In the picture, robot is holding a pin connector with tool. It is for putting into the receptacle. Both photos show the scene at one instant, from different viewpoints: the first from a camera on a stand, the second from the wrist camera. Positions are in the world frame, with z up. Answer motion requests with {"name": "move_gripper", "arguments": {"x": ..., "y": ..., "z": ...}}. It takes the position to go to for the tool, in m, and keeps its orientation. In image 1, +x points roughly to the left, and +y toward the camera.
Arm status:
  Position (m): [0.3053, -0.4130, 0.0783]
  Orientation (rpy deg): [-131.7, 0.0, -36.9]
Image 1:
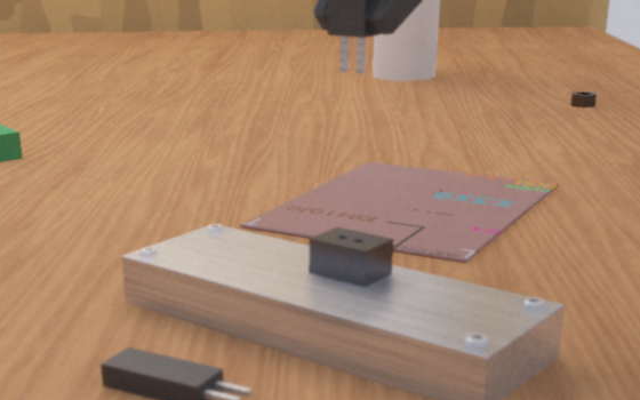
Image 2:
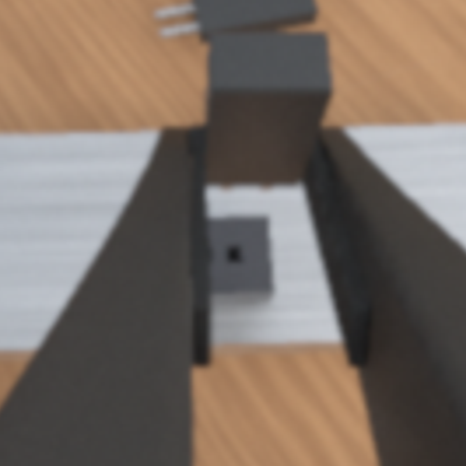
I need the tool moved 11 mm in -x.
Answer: {"name": "move_gripper", "arguments": {"x": 0.2943, "y": -0.4130, "z": 0.0783}}

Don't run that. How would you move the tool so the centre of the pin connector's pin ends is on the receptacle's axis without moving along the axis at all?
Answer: {"name": "move_gripper", "arguments": {"x": 0.3047, "y": -0.4108, "z": 0.0783}}
